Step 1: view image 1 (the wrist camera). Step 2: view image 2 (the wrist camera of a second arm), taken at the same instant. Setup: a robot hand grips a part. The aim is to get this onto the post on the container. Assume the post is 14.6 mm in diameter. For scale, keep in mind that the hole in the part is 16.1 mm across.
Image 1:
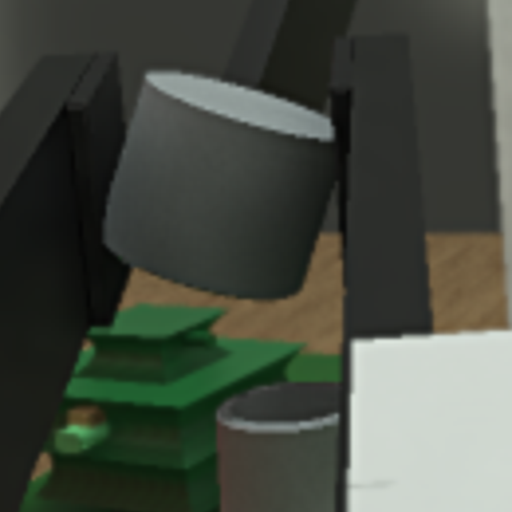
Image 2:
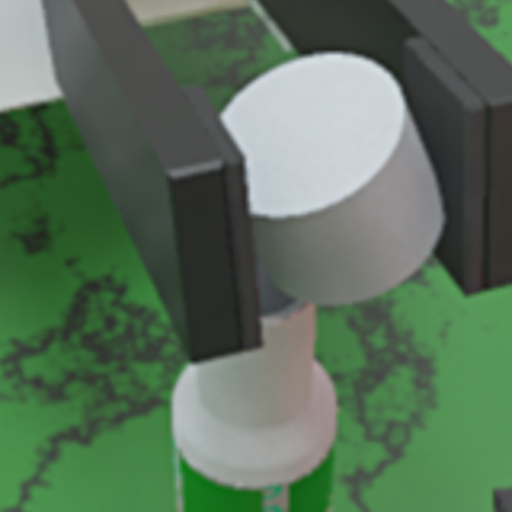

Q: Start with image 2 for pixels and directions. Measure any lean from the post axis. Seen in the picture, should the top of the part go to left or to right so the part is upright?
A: right
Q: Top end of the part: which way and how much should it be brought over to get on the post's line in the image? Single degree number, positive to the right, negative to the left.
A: 20°
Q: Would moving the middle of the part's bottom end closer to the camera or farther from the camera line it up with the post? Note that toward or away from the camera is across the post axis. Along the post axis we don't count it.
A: Farther
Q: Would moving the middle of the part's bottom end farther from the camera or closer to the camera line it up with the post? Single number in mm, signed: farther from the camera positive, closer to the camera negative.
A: 3.4
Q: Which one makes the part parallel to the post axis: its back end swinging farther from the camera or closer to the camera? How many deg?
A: 5° farther
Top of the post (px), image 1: (294, 403)
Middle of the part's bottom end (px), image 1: (200, 260)
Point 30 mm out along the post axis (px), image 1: (275, 80)
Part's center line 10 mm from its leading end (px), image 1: (231, 162)
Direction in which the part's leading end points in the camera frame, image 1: [-0.29, 0.96, -0.01]
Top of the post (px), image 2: (254, 278)
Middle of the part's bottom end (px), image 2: (352, 227)
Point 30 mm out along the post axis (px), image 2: (253, 79)
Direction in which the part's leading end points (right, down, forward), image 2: [0.33, 0.53, 0.78]
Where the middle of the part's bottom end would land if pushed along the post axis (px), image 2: (346, 303)
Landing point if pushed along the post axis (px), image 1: (208, 388)
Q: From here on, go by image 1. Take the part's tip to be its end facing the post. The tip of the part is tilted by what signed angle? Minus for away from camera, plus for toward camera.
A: -5°
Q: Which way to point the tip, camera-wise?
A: Toward the camera.
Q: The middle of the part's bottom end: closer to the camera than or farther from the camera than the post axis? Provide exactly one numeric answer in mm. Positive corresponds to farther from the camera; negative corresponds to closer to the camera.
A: 7.9
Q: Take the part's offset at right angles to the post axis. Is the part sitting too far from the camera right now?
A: Yes
